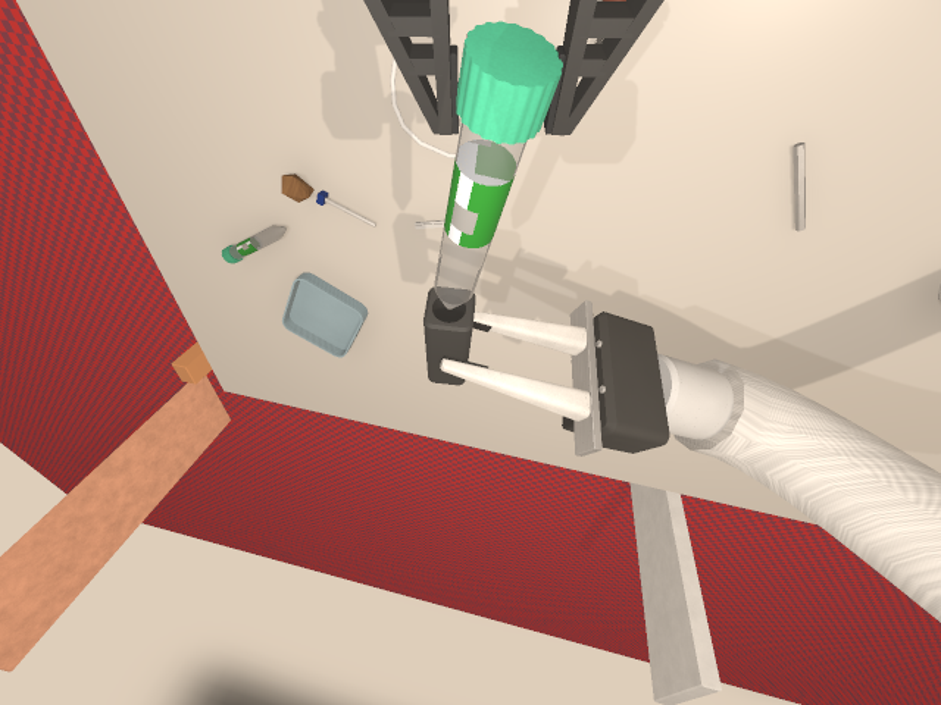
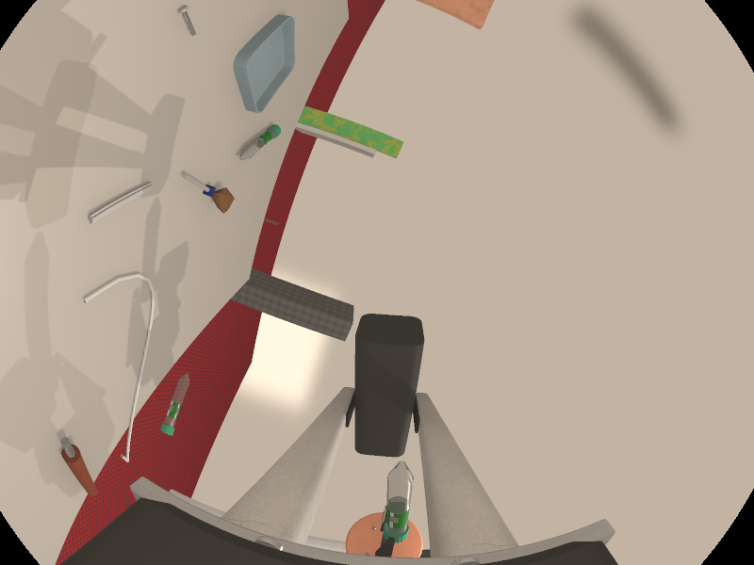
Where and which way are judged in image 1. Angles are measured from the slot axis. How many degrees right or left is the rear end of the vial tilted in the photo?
6° right.
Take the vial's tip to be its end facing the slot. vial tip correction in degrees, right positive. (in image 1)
6
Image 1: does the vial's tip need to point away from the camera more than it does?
no
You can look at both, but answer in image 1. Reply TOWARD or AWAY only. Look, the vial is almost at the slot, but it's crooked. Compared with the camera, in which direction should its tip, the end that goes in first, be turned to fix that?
TOWARD
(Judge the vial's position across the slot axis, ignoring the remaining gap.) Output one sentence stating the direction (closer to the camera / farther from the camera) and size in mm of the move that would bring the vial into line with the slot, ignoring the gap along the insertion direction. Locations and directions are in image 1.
Move it 13.9 mm farther from the camera.
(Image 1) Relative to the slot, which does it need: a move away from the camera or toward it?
away
